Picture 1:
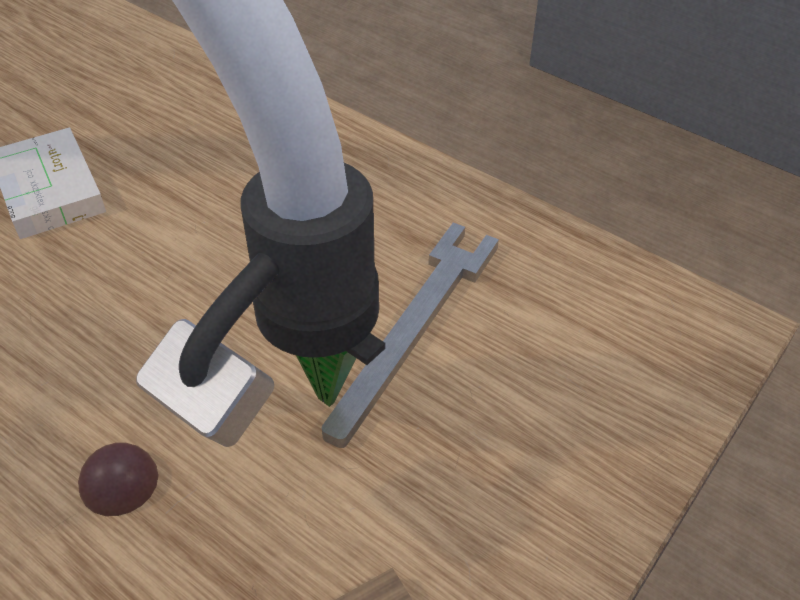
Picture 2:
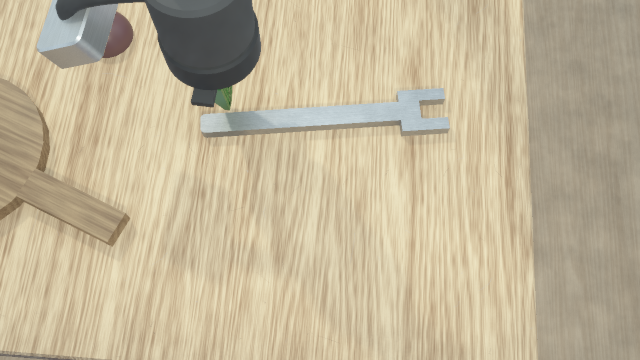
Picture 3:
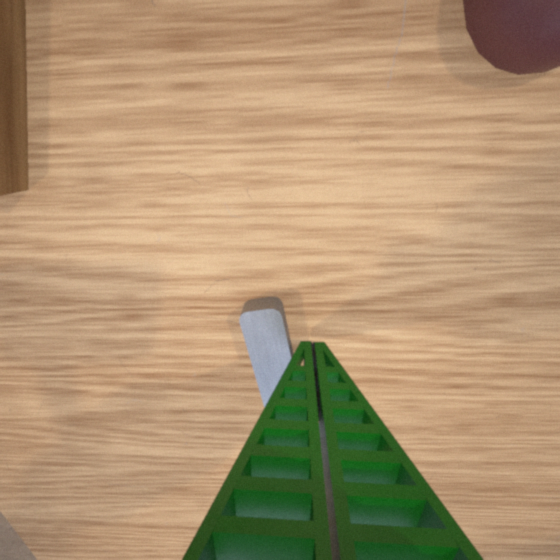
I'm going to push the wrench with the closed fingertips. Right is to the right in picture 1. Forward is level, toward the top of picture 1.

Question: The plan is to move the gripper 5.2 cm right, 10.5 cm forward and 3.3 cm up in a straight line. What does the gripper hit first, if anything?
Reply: Nothing
